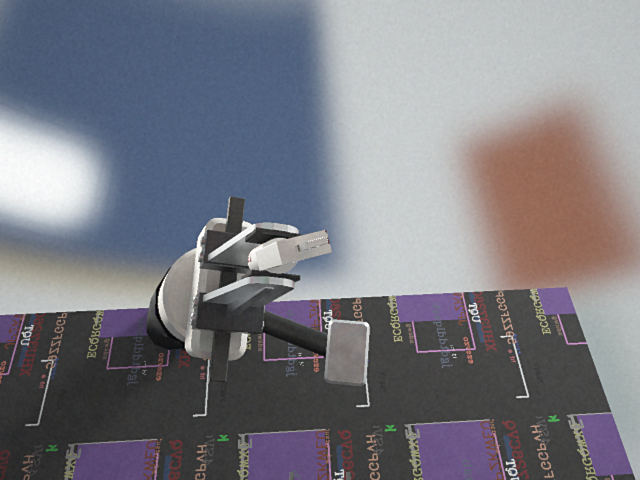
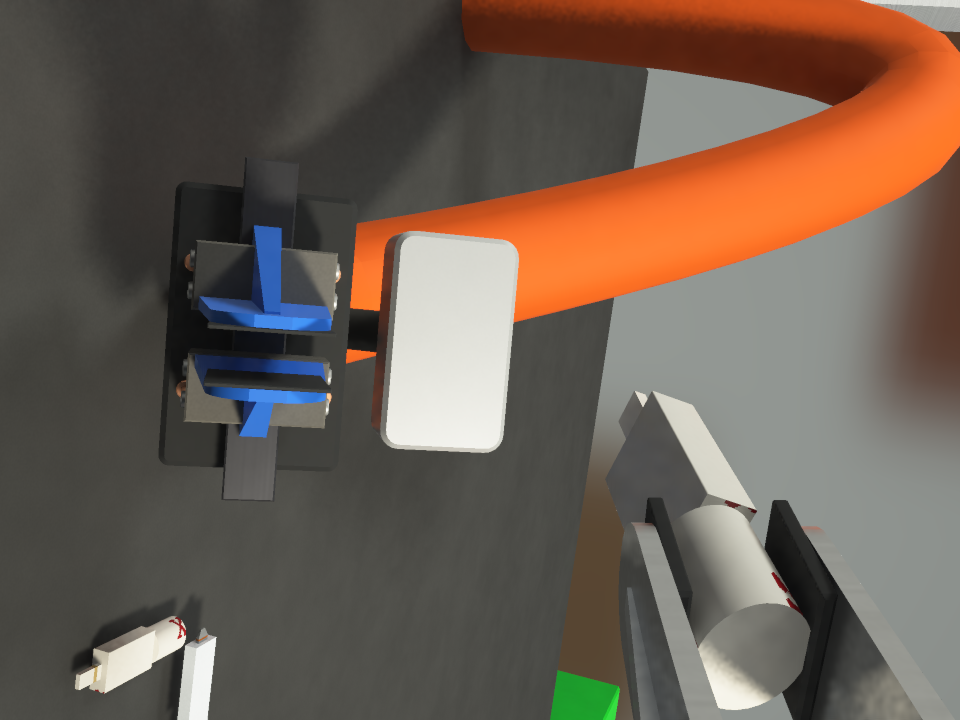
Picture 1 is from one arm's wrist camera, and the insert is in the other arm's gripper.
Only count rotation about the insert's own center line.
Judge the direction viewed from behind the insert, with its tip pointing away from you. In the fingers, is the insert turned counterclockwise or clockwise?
clockwise

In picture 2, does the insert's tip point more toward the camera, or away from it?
away

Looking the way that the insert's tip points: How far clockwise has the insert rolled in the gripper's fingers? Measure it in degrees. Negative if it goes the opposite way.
+21
